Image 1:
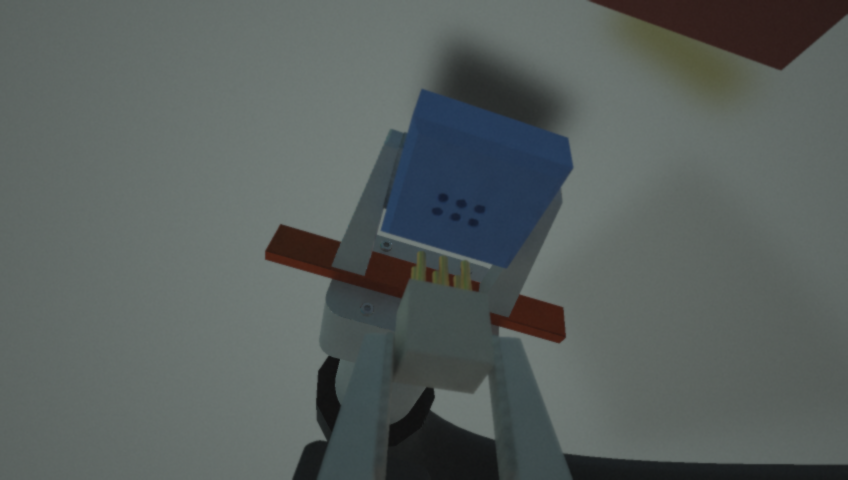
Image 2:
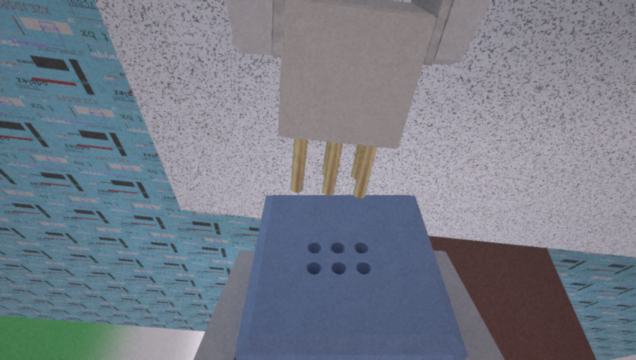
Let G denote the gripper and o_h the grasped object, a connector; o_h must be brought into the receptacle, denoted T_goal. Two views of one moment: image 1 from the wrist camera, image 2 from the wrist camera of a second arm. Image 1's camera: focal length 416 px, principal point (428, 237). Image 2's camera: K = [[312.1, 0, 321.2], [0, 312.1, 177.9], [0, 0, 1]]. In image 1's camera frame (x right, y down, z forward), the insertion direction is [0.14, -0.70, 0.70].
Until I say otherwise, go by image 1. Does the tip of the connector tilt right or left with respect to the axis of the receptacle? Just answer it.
Left
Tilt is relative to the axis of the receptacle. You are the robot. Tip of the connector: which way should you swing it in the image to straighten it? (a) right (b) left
a
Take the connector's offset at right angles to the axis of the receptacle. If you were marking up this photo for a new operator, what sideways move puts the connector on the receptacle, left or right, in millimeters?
Right, 2.4 mm
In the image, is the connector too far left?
Yes
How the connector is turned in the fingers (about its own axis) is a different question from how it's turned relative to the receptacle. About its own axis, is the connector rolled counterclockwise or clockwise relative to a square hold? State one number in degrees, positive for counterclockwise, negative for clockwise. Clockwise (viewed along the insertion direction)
-14
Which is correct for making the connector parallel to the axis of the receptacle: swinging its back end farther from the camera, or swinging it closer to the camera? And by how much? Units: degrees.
Farther, 4 degrees
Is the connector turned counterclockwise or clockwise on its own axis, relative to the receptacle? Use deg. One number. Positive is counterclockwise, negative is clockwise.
0
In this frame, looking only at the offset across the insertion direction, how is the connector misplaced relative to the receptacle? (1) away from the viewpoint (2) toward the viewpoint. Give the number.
2
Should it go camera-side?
No.
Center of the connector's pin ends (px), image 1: (440, 266)
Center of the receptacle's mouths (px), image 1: (458, 211)
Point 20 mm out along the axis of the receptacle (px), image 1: (450, 268)
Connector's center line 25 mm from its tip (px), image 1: (441, 364)
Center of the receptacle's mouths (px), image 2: (338, 256)
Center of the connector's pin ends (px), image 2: (327, 182)
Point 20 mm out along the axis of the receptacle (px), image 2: (342, 185)
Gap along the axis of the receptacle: 2.05 cm
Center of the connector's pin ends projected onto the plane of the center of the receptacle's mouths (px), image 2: (326, 256)
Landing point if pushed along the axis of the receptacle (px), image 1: (449, 207)
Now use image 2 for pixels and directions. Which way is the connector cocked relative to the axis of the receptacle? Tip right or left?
Left
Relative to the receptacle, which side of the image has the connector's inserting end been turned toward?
Left
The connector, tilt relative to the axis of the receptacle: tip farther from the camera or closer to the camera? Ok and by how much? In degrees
Closer, 5 degrees
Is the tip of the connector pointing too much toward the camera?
Yes
